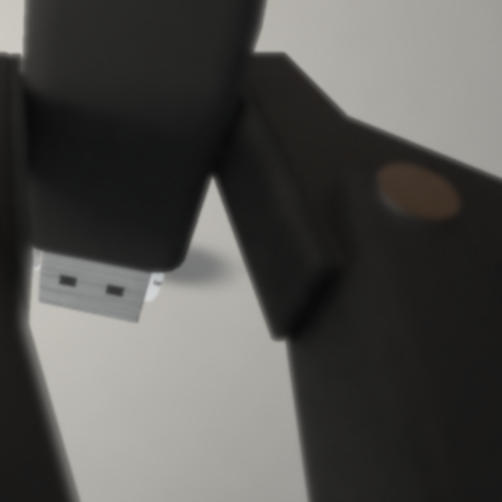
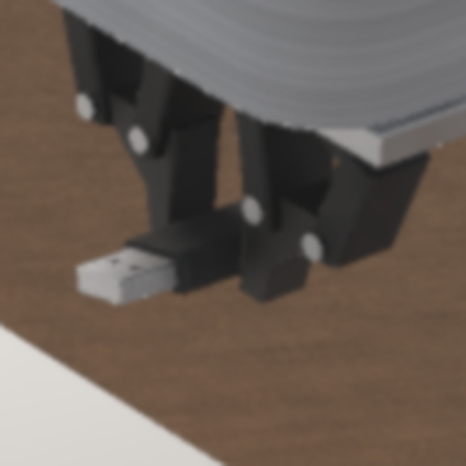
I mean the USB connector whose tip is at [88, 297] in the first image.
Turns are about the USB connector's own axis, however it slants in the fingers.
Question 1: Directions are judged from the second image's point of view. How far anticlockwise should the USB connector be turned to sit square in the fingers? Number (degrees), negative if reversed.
-14
